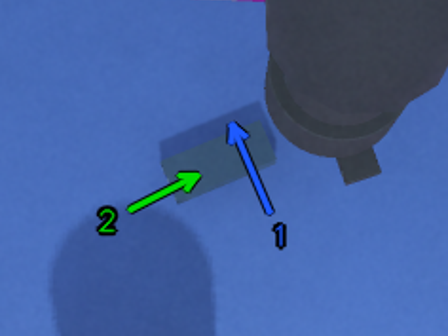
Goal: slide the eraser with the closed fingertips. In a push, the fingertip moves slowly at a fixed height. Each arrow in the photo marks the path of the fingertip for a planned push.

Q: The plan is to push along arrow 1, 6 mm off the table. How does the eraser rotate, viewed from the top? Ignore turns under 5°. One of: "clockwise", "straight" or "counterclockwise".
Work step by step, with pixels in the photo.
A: The push goes from (269, 212) to (232, 125).
In the photo, it goes mostly up.
The center of mass is at (218, 162).
The push's line passes right of the center of mass.
Pushing up, right of the center of mass, turns it counterclockwise.
Answer: counterclockwise
